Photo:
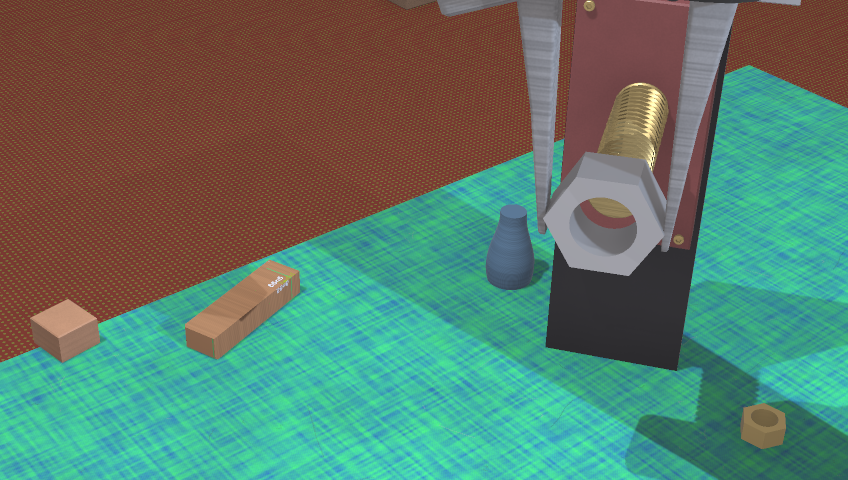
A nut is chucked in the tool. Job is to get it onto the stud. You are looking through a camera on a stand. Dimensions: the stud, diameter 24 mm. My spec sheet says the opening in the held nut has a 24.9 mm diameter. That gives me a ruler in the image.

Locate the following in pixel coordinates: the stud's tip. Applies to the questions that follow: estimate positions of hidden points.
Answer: (615, 193)
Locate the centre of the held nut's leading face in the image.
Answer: (611, 200)
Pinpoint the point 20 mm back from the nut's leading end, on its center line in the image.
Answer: (603, 226)
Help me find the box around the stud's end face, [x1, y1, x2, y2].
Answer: [587, 168, 643, 217]
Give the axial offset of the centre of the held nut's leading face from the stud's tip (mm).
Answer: 14.2 mm
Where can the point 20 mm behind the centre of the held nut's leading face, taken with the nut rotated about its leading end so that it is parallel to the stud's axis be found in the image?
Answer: (603, 227)
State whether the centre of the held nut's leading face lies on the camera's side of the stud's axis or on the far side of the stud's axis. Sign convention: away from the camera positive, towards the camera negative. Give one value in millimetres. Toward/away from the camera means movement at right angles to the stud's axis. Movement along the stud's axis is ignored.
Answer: -5.0
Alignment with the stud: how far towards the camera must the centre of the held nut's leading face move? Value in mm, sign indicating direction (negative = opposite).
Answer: -5.0
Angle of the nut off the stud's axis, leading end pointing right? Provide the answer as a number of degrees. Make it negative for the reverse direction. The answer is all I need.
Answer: 0
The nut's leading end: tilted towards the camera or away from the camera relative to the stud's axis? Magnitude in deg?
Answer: 0 degrees
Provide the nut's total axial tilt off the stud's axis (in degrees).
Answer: 1 degree
